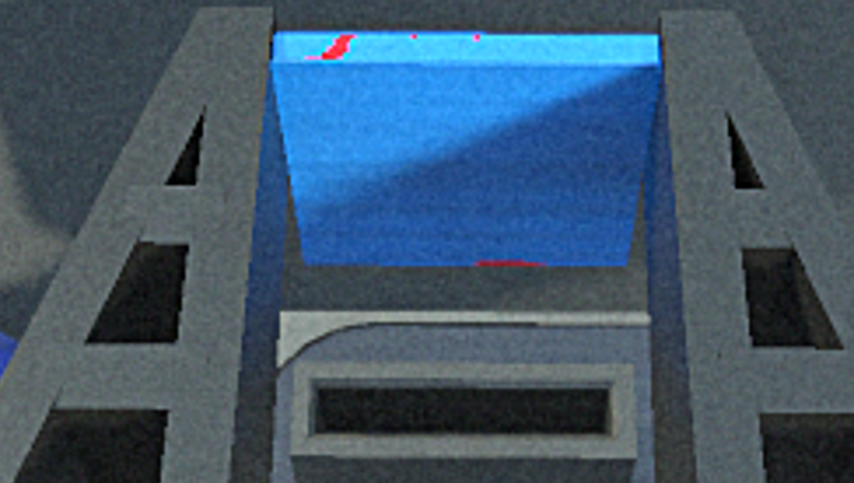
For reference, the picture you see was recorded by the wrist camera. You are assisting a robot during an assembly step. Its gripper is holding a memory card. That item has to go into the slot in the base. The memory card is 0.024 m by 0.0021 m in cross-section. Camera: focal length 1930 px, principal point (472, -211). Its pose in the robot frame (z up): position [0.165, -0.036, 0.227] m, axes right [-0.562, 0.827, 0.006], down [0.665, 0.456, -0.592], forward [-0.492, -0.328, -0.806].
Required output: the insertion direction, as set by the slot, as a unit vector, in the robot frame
[0.00, 0.00, -1.00]

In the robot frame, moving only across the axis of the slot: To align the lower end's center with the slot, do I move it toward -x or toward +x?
+x

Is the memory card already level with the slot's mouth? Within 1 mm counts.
No
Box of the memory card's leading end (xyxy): [304, 239, 626, 267]

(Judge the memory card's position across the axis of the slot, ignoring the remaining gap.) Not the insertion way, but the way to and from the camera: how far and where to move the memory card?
1 mm closer to the camera

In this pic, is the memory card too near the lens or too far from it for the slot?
Too far
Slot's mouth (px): (463, 409)
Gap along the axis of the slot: 32 mm

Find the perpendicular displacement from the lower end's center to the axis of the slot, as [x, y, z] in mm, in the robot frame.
[0.9, 0.5, 0.0]
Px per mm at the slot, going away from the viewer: 11.3

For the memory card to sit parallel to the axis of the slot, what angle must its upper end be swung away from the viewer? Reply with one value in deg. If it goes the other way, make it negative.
0.1
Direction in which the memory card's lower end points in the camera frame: [0.00, 0.59, 0.81]
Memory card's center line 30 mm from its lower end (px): (466, 62)

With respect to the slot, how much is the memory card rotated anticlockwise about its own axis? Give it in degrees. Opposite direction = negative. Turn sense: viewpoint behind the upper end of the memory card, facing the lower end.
0.0
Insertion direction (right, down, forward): [-0.01, 0.59, 0.81]
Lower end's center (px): (465, 253)
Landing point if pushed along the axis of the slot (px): (464, 397)

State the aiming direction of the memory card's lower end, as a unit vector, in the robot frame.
[0.00, 0.00, -1.00]
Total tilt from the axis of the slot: 0.1°
